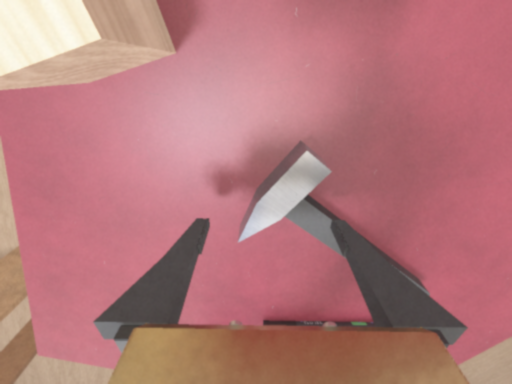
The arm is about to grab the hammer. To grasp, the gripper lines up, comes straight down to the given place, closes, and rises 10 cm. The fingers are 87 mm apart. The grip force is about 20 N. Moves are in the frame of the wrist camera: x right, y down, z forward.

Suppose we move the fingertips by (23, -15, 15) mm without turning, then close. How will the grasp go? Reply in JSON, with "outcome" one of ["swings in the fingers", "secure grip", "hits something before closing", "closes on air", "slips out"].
{"outcome": "secure grip"}

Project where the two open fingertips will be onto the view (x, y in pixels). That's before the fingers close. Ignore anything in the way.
(242, 199) and (353, 201)

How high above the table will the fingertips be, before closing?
11 mm

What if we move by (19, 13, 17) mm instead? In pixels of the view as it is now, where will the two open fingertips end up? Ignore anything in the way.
(238, 234) and (347, 236)

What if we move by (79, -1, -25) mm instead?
(332, 226) and (476, 228)

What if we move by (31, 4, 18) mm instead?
(253, 223) and (362, 225)
